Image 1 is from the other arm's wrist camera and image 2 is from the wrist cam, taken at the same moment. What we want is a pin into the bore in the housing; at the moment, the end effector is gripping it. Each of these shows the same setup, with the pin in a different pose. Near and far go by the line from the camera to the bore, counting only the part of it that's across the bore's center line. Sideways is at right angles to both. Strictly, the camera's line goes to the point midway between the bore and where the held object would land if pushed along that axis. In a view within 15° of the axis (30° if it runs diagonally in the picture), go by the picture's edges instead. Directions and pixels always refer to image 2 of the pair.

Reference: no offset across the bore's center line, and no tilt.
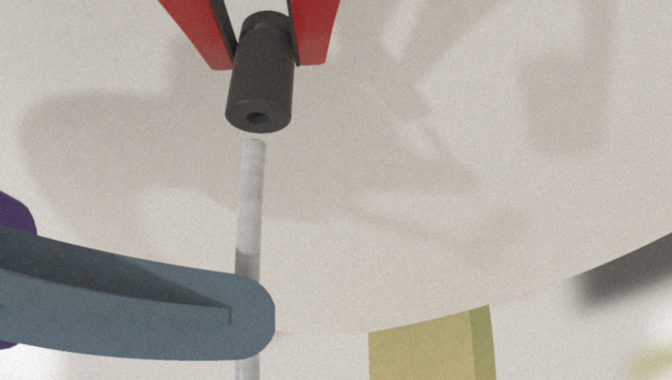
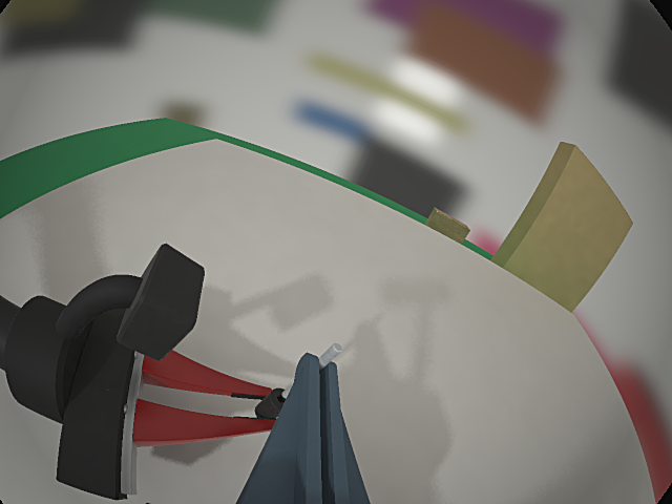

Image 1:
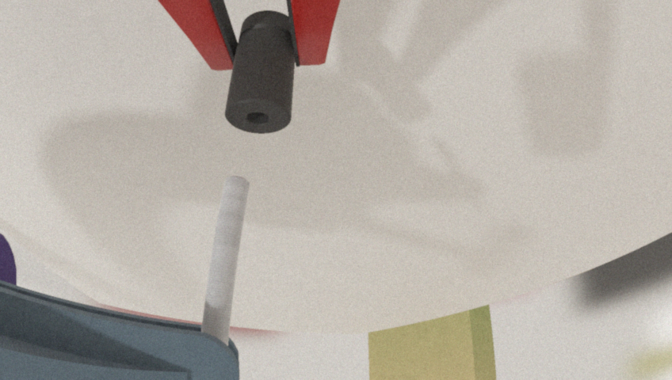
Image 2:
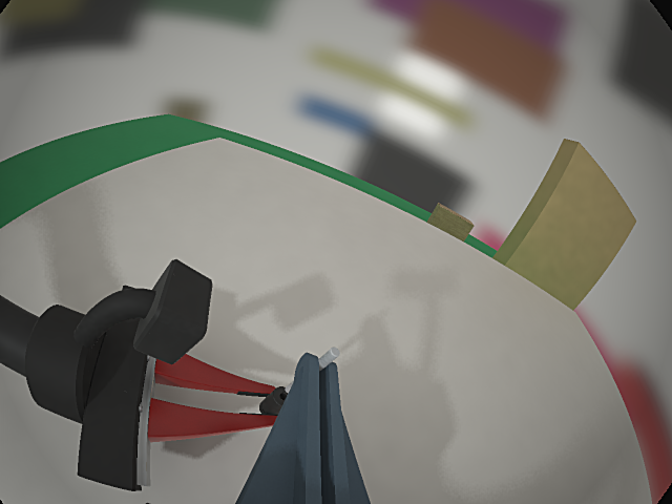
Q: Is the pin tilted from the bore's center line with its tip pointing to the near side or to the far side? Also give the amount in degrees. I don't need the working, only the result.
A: Far side, 6 degrees
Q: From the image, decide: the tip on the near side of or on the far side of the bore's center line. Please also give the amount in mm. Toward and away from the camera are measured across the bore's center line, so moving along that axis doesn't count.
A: Near side, 4.1 mm
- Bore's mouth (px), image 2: (283, 396)

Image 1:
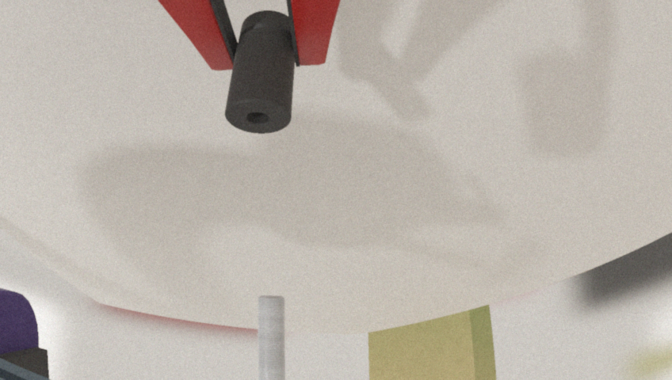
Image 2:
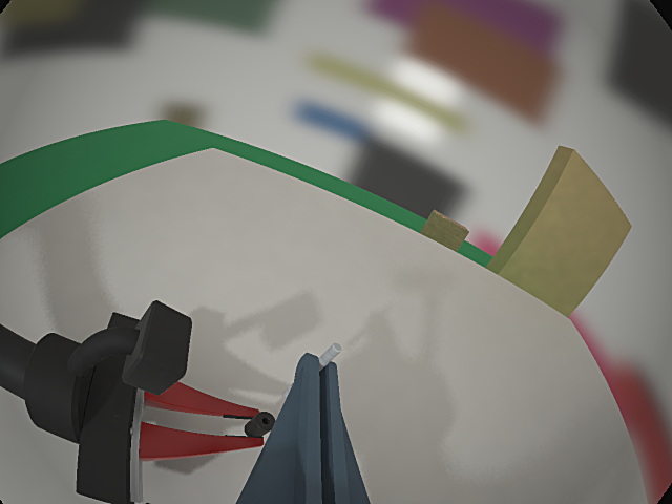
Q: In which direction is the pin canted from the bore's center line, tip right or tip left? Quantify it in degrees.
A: 0 degrees
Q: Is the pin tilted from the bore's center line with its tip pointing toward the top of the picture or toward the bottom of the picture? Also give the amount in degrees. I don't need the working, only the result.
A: 0 degrees
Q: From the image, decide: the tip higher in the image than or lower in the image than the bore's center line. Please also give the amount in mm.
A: Higher, 4.5 mm
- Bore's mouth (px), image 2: (266, 421)

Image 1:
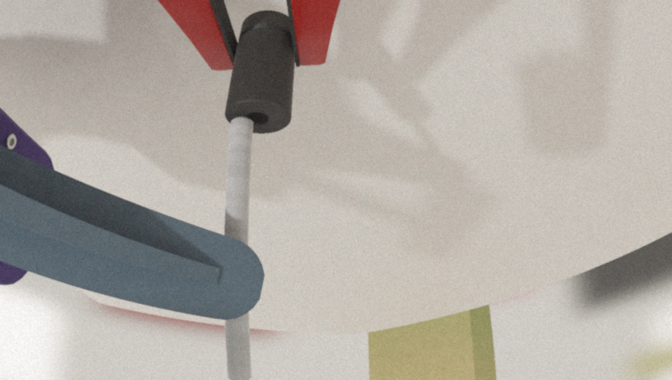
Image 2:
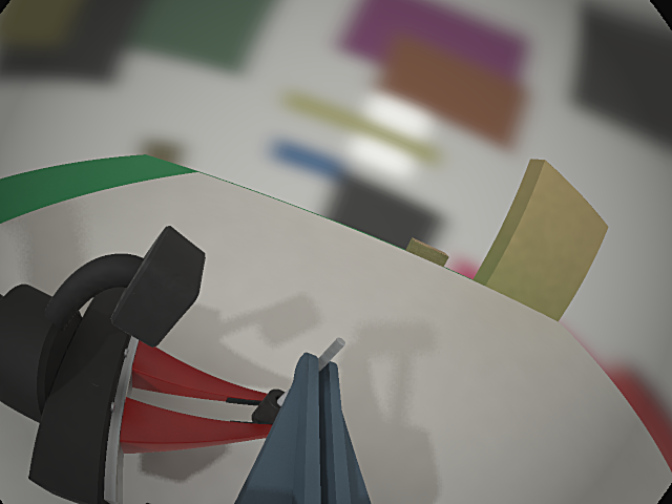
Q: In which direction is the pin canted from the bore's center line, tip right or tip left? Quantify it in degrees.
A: Left, 4 degrees
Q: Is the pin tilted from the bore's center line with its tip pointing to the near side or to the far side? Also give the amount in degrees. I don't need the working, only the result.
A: Near side, 4 degrees
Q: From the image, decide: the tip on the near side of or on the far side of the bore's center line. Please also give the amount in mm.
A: Near side, 2.9 mm
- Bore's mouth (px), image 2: (280, 399)
